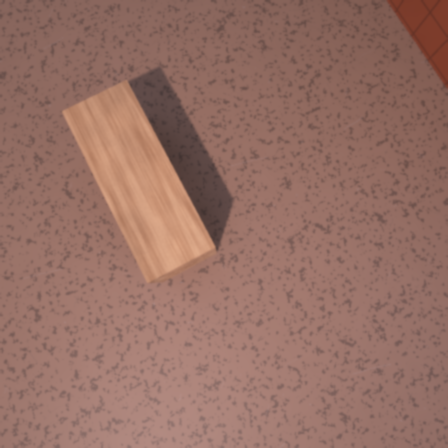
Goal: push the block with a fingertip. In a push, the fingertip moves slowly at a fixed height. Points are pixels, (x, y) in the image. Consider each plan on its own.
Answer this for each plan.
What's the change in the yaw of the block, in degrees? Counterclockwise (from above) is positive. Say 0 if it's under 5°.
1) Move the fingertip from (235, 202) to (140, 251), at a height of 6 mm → -50
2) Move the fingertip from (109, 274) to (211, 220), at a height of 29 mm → 47
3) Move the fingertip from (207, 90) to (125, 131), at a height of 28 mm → 22
